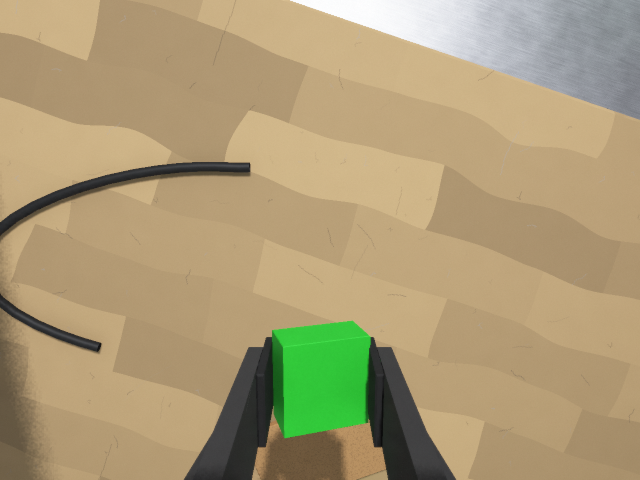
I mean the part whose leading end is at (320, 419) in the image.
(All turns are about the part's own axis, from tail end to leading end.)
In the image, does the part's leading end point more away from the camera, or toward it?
Away
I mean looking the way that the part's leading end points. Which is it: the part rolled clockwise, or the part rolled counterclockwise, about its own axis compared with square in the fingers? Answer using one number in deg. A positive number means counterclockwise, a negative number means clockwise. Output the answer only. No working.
18
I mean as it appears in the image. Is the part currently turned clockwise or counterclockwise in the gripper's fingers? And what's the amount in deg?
Counterclockwise, 18 deg
